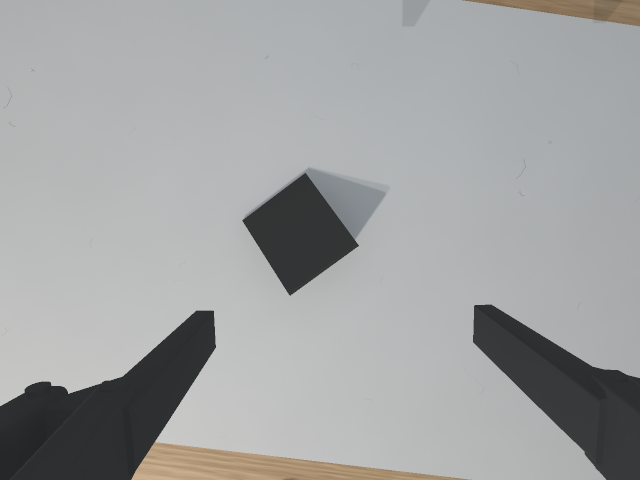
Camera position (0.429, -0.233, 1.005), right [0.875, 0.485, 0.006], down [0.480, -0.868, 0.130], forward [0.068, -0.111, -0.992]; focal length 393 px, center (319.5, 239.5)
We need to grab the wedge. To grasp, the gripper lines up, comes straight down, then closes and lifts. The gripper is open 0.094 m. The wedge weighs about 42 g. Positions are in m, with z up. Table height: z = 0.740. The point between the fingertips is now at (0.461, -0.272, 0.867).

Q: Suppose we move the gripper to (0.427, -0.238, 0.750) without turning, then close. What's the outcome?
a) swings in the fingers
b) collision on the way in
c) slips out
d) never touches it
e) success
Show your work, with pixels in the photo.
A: Open fingertips: (238, 195) and (384, 193)
Their height above the table: 0.010 m
Way in: clear.
The fingers overlap it by 0.005 m from their tips.
They meet a corner or a slope.
That's too steep for friction to hold.
Answer: c
